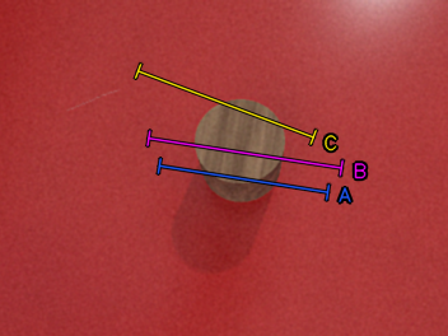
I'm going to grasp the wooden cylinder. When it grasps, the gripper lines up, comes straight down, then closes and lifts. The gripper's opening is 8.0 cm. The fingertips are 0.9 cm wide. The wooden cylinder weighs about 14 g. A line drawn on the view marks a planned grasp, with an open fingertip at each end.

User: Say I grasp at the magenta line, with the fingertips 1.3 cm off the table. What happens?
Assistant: It's held firmly, and lifts cleanly.
